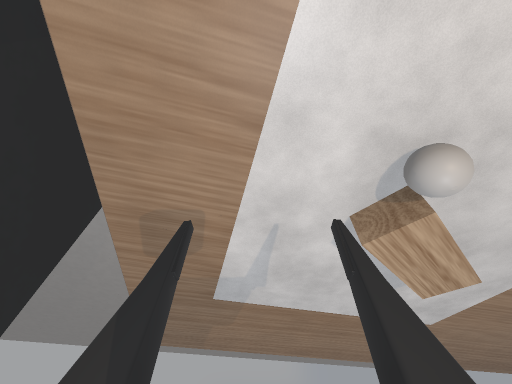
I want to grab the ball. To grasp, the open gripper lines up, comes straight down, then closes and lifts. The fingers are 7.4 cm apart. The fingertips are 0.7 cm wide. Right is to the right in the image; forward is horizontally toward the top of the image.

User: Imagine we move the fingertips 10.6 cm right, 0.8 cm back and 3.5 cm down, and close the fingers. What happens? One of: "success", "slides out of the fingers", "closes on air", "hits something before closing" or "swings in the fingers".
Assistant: slides out of the fingers

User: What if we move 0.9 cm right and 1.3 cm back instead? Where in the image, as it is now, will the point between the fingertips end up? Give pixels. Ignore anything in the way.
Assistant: (277, 238)

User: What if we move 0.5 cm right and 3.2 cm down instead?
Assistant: (268, 186)

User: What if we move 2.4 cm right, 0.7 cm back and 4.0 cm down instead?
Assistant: (296, 187)

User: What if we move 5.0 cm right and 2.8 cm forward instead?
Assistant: (375, 182)
